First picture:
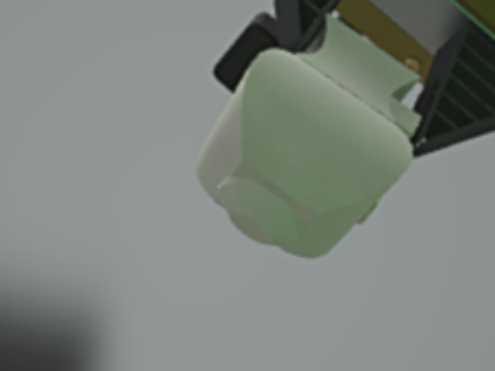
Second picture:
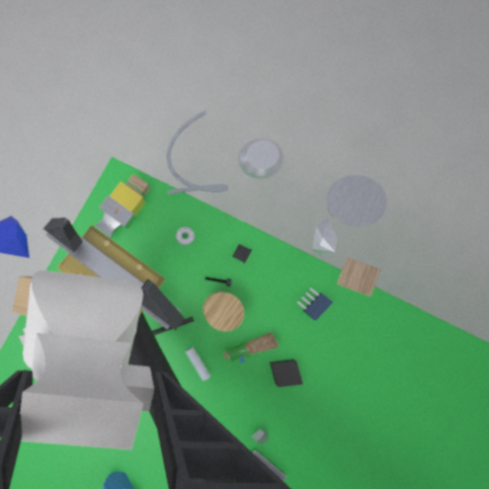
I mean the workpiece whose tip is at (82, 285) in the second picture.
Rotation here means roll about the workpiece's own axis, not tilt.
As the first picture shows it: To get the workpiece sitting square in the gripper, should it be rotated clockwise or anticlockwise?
Clockwise
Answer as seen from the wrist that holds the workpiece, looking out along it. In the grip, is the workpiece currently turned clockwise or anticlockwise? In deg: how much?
Clockwise, 8°
